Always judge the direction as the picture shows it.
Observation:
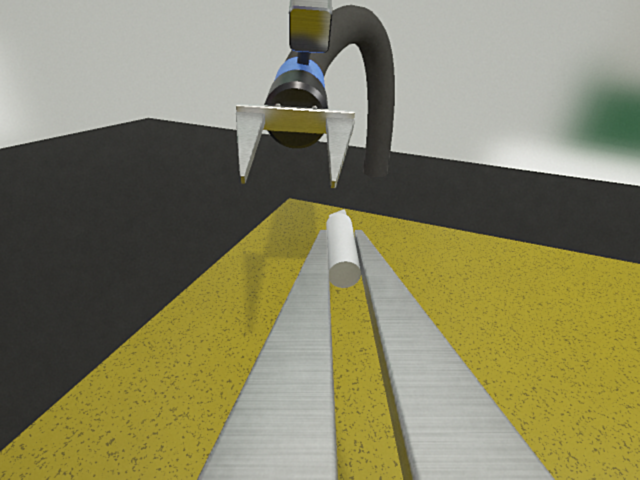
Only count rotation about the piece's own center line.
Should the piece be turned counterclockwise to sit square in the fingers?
no
